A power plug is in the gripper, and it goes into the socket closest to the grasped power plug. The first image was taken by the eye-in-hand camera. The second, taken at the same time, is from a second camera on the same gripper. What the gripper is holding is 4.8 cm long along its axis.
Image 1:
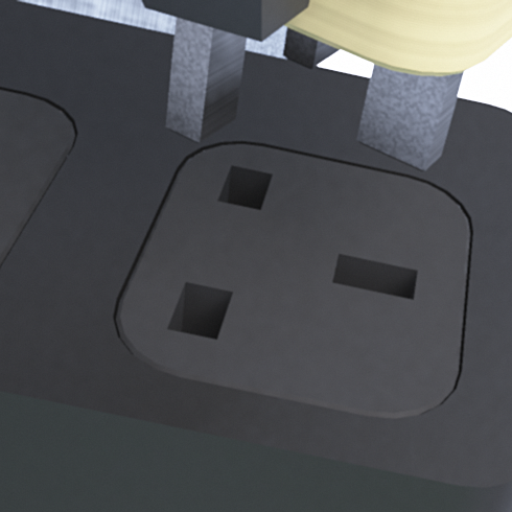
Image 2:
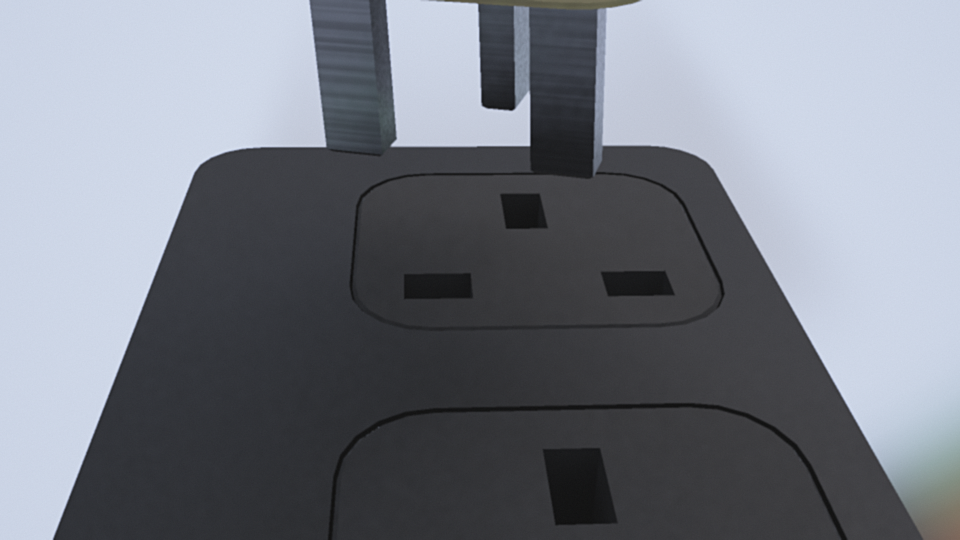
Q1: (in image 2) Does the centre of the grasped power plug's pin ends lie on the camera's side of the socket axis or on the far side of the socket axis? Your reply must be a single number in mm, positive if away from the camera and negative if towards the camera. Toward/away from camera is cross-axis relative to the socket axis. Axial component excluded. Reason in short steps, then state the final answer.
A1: Image 2: leading end at (489, 123), socket at (529, 241)
Image 1: leading end at (335, 123), socket at (309, 262)
Let g be the gap along the axis, d the offset away from image 2's camera, and s the offset to the right in image 2
s ≈ -5.2 mm
In image 2 it looks 12.6 mm out along the axis: 0.87 g + 0.5 d + 0.01 s = 12.6
In image 1 it looks 0.2 mm across the axis (right is positive): 0.99 d - 0.16 s = 0.2
Solving: g = 14.9 mm, d = -0.6 mm
So: -0.6

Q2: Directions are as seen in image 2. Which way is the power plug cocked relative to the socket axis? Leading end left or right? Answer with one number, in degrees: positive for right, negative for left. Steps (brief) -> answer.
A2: Leading end at (489, 123)
10 mm back along its center line: (486, 34)
If it were straight, that would be at (491, 34)
The difference has a component of 5.3 px left
At about 9.55 px/mm, that's 5.3 / 9.55 = 0.6 mm
Its rear end leans asin(0.6 / 10) = 3° that way, so its leading end points right
So: 3

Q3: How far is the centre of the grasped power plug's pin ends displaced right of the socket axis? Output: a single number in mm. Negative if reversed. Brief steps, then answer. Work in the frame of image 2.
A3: Leading end at (489, 123), socket at (529, 241)
Gap along the axis ≈ 15.0 mm
Pushed straight in, it lands at (485, 241)
Its miss has a component of 43.9 px left
Scale that way ≈ 8.52 px/mm
Offset = 43.9 / 8.52 = 5.2 mm
So: -5.2

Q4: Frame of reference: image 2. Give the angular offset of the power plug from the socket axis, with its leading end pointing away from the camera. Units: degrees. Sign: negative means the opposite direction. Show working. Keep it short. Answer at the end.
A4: If it were straight, the power plug would be seen about 66° from end-on
It's seen about 67° from end-on
Its rear end leans 67 - 66 = 1° away from the camera, so its leading end points towards the camera
So: -1

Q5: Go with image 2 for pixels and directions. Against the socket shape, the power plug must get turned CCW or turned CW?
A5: CCW

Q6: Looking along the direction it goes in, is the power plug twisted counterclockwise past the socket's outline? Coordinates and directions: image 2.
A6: No.
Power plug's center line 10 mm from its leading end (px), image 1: (353, 37)
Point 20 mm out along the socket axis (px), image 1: (336, 109)
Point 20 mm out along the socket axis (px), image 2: (538, 80)
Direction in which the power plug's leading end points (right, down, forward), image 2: [0.03, 0.86, 0.51]
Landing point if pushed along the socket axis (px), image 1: (316, 233)

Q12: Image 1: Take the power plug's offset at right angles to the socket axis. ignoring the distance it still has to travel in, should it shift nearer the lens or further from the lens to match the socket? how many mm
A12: nearer the lens, 5.2 mm

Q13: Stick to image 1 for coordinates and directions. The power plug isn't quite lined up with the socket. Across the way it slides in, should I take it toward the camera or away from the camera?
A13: toward
